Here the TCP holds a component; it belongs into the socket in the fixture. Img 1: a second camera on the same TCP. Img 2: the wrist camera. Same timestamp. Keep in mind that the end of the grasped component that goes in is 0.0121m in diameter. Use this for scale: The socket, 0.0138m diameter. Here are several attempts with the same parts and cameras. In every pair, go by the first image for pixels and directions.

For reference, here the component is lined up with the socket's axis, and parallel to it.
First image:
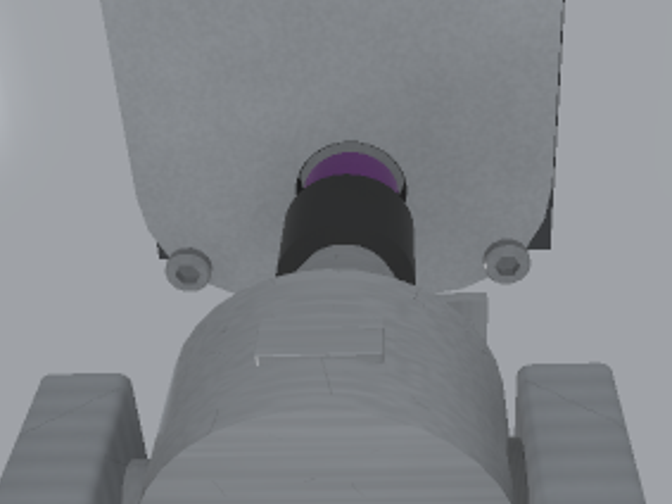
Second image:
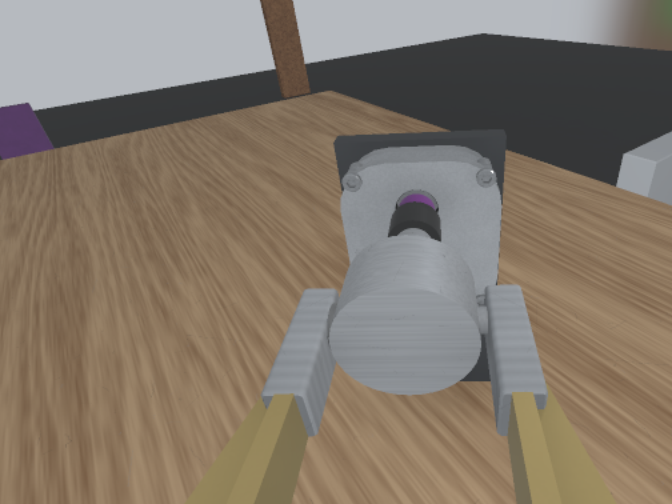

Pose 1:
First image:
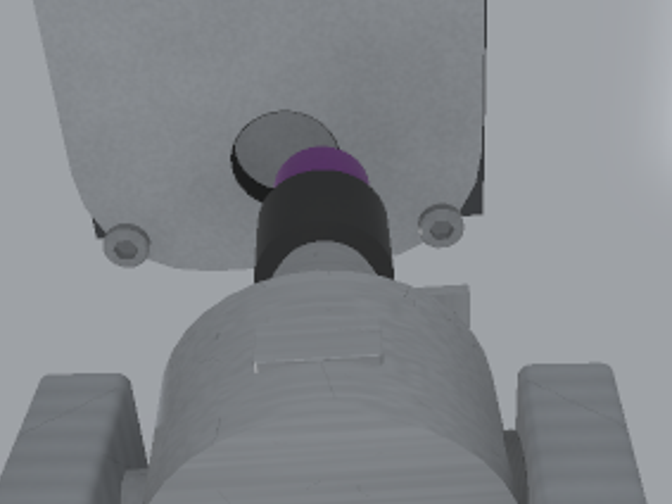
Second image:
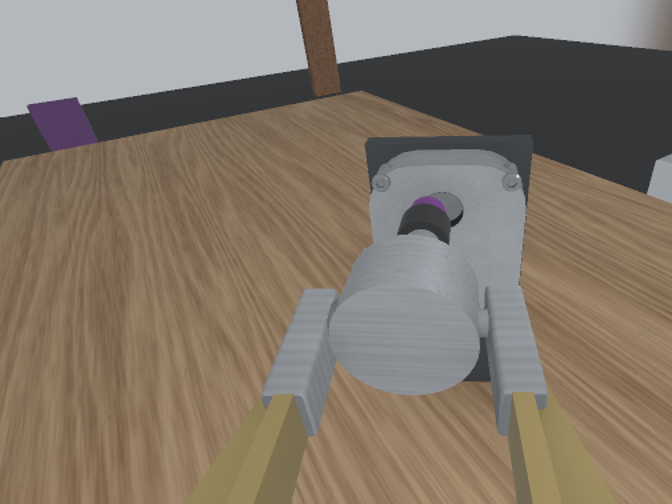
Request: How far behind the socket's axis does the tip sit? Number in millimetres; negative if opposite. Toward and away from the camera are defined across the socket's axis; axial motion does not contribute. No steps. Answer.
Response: 1.4
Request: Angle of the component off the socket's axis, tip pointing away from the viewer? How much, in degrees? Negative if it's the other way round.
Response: -1
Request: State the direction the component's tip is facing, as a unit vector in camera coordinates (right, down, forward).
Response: [-0.04, -0.58, 0.82]

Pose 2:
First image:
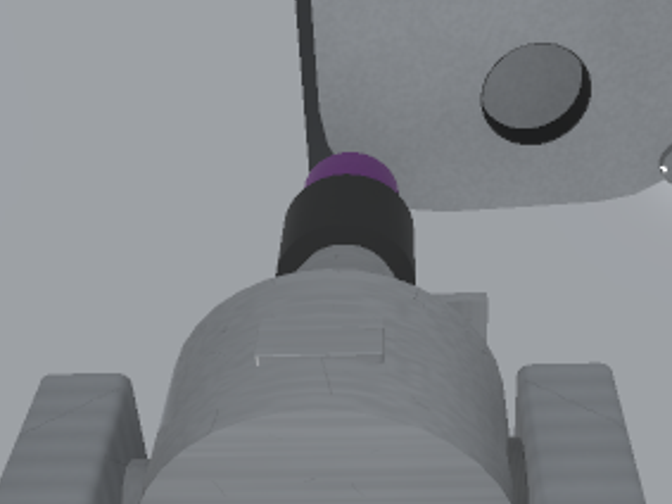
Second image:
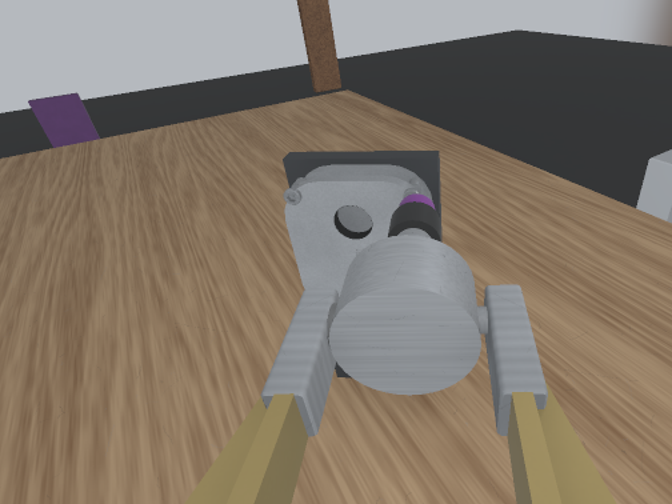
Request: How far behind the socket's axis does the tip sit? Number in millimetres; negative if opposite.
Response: 3.4
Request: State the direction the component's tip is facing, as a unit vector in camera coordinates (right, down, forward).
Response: [0.03, -0.56, 0.83]

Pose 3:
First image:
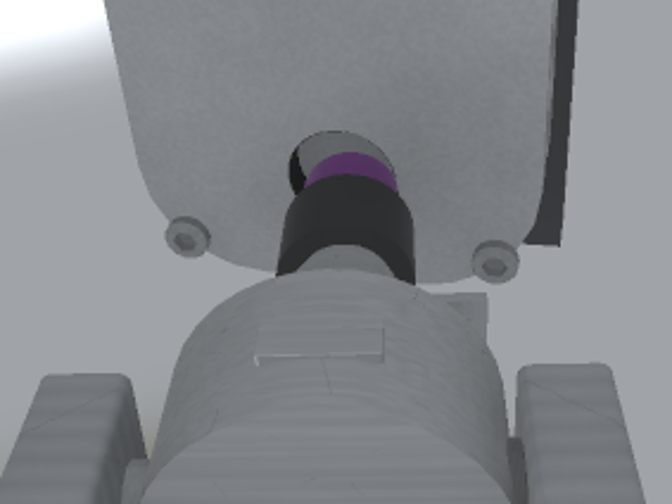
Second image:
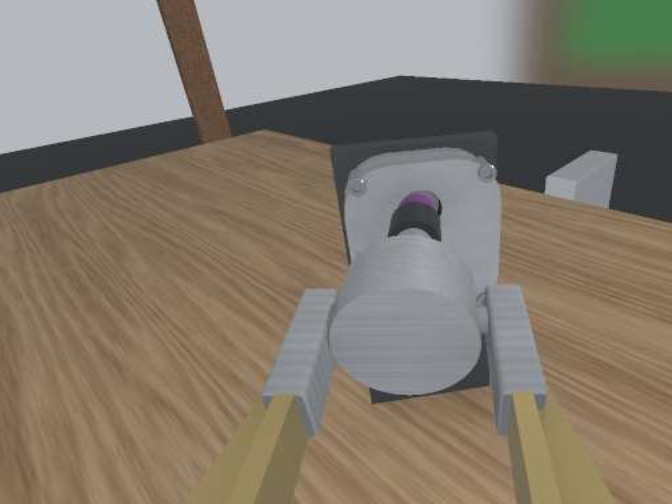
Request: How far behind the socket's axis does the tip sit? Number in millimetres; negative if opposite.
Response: 0.4
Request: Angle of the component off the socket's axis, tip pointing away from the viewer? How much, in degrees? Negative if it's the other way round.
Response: 8
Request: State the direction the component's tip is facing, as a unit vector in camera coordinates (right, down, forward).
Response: [0.03, -0.56, 0.83]

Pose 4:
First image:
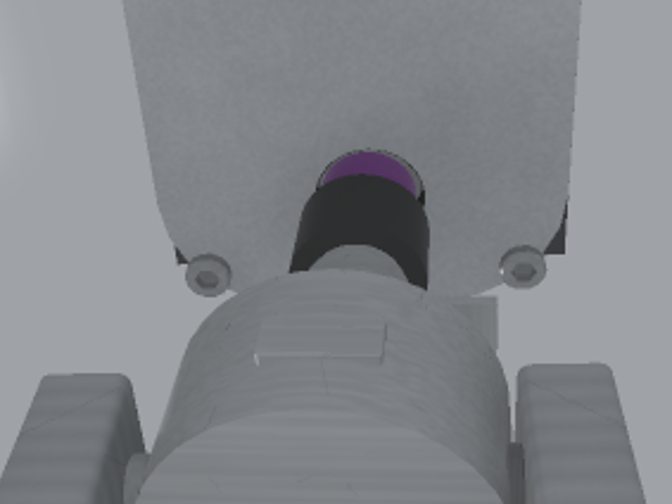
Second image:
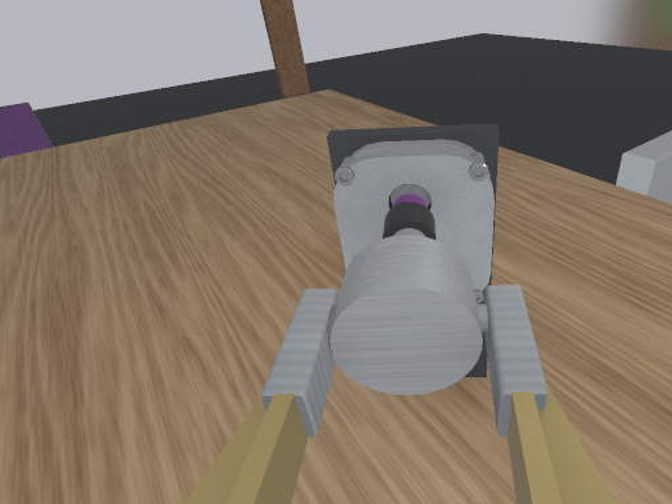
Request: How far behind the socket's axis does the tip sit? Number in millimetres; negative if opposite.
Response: -1.6
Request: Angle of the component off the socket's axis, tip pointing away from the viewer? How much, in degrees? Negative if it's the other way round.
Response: 0
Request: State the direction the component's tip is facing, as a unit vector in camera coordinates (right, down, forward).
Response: [0.07, -0.56, 0.82]
